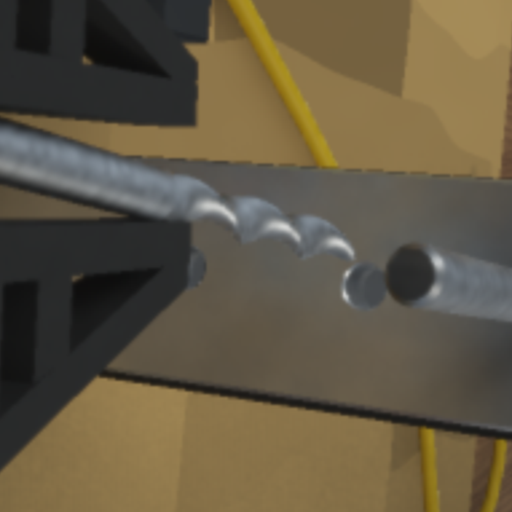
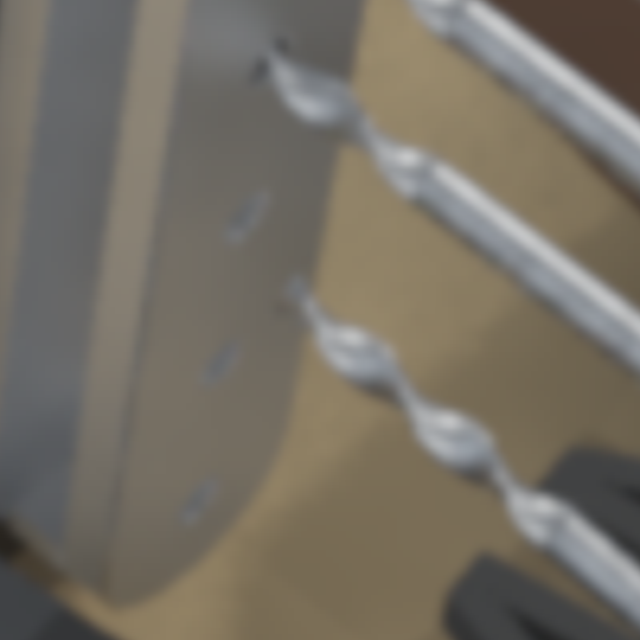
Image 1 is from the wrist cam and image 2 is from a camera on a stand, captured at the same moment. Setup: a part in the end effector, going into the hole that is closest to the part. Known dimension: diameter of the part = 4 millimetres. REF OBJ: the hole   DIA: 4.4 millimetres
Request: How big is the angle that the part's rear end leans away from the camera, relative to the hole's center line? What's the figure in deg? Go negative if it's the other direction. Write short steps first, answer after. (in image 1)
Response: Leading end at [339, 246]
30 mm back along its center line: [147, 192]
If it were straight, that would be at [162, 205]
The difference has a component of 17.2 px away from the camera
At about 11.69 px/mm, that's 17.2 / 11.69 = 1.5 mm
Its rear end leans asin(1.5 / 30) = 3° that way, so its leading end points towards the camera
Final answer: 3
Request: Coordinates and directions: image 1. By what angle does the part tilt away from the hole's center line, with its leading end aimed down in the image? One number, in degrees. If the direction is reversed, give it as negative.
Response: 1
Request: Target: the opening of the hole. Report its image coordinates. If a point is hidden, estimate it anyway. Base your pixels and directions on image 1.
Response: [364, 286]
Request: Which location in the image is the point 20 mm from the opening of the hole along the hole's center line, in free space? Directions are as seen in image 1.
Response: [268, 269]
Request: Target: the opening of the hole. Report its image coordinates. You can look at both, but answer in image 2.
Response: [245, 217]
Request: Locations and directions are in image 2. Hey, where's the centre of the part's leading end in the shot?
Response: [287, 293]
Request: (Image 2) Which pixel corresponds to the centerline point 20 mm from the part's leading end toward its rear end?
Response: [474, 458]
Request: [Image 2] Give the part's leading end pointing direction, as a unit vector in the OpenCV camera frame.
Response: [-0.67, -0.64, 0.38]
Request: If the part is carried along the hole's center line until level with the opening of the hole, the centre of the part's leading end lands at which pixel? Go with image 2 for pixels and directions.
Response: [218, 239]
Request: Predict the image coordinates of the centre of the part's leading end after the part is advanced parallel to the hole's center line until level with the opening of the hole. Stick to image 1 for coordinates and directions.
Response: [370, 254]
